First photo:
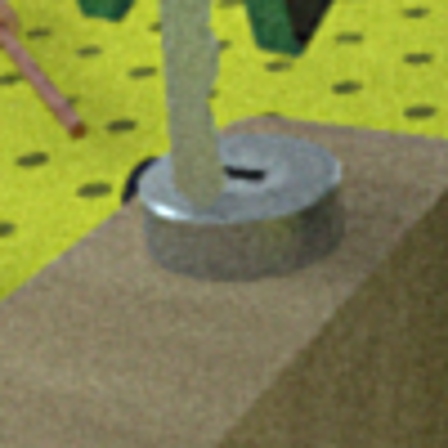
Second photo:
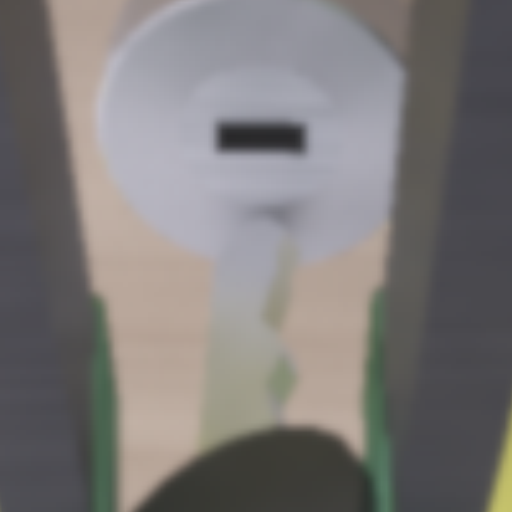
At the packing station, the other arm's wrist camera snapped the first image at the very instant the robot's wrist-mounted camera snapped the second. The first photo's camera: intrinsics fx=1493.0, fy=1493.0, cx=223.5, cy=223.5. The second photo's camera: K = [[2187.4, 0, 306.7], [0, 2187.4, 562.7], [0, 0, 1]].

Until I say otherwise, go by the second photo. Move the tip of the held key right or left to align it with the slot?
Left

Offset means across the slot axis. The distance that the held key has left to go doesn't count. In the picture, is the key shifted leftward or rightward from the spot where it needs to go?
It's shifted rightward.

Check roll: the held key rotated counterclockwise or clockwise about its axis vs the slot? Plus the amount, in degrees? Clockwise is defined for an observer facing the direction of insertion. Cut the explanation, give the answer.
26.7° counterclockwise

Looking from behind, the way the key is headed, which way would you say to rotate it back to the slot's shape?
Clockwise.

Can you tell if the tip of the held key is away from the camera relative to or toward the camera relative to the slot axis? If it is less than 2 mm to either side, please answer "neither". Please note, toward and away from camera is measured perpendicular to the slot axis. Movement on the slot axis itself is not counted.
Away

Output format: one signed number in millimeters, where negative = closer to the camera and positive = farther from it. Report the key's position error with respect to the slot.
9.1

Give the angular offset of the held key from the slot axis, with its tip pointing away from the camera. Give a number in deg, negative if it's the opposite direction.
1.7

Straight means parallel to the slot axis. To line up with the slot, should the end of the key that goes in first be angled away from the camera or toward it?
toward
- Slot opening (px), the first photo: [239, 173]
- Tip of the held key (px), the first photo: [203, 202]
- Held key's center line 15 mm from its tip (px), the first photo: [196, 88]
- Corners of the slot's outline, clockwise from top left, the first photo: [208, 175], [220, 165], [270, 172], [258, 182]
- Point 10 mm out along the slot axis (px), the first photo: [232, 101]
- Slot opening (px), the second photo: [260, 137]
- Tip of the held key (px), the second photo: [262, 233]
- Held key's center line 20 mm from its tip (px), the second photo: [252, 385]
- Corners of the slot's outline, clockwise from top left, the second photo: [213, 119], [307, 121], [307, 155], [215, 152]
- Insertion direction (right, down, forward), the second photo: [0.05, -0.70, 0.71]
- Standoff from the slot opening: 0.2 mm
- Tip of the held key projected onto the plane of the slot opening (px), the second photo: [262, 232]
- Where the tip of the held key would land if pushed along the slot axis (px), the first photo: [204, 203]

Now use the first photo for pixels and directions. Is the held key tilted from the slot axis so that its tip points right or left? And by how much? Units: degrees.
2.1° left

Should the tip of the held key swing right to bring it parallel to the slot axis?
Yes
